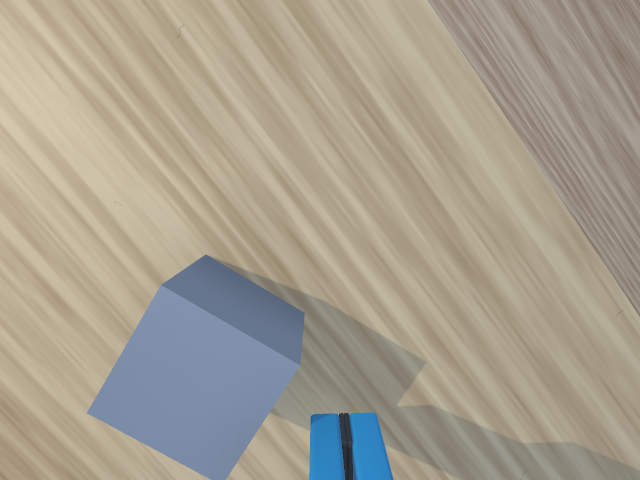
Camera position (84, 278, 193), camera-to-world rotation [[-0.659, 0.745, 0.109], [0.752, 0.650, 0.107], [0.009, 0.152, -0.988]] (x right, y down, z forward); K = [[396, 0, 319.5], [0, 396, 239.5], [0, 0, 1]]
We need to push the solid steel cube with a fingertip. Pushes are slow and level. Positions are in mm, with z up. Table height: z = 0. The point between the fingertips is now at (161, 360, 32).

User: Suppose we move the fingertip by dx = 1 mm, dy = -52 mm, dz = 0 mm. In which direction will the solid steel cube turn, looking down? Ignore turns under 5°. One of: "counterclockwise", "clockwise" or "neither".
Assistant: counterclockwise

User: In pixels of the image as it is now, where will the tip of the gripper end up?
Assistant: (253, 363)

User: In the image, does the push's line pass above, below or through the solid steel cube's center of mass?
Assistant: Above it

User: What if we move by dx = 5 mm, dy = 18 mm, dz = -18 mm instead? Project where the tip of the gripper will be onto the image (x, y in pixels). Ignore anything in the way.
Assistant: (361, 438)

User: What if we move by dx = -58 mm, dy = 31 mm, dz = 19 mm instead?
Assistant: (506, 408)

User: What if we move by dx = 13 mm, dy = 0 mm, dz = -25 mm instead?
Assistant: (323, 420)
